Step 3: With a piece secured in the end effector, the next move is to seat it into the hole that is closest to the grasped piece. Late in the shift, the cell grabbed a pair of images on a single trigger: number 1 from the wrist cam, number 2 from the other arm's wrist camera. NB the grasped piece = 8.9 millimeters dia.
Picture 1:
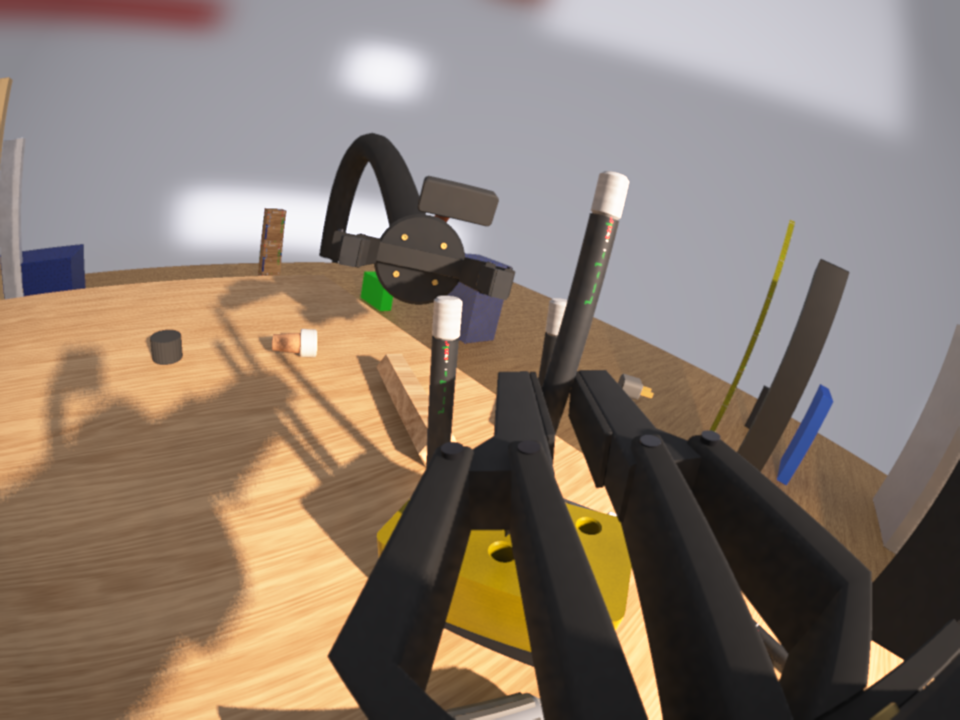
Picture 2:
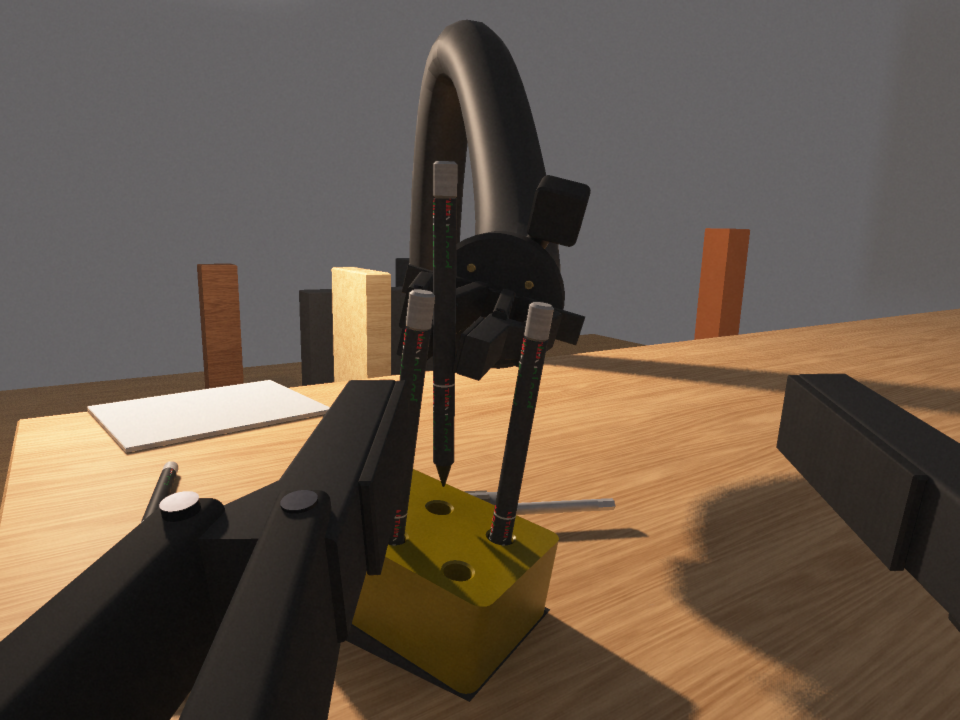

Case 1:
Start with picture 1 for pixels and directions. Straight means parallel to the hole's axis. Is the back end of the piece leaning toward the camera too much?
No

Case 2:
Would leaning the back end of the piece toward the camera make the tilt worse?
No

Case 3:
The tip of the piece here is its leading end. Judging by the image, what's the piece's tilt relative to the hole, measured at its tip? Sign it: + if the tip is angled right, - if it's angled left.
-7°
